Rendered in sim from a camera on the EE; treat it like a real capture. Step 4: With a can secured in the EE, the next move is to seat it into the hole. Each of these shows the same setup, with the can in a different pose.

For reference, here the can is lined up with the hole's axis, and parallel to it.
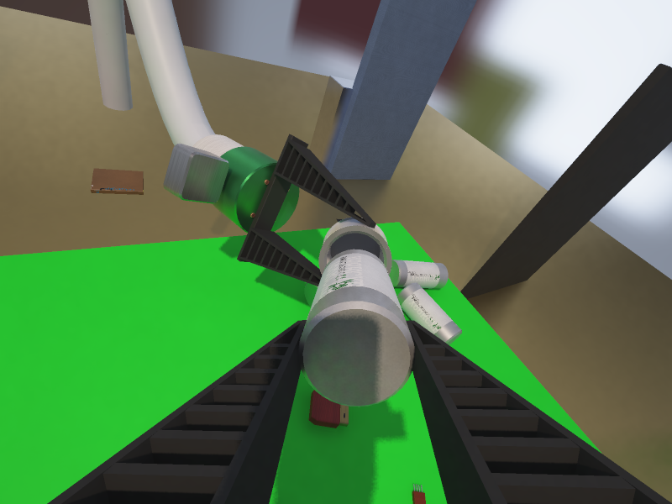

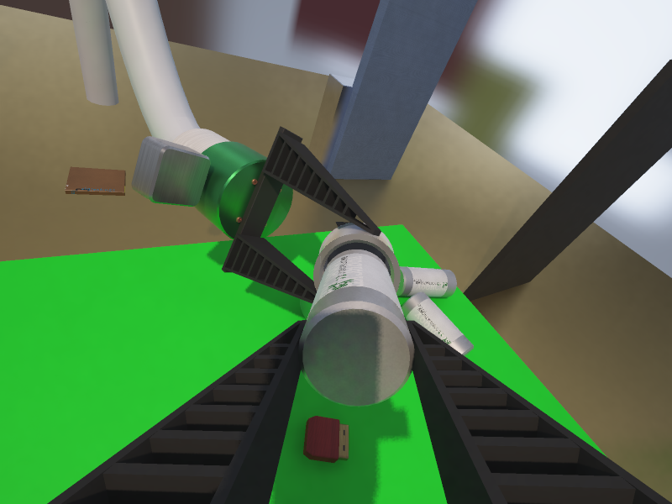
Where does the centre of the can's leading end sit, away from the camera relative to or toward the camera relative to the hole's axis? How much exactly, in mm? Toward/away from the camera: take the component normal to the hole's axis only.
away, 0.3 mm

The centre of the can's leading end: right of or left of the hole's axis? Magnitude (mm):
left, 0.2 mm

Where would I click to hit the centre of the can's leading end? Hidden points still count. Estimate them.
[356, 281]

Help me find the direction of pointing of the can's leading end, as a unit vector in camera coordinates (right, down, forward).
[0.06, -0.22, 0.97]
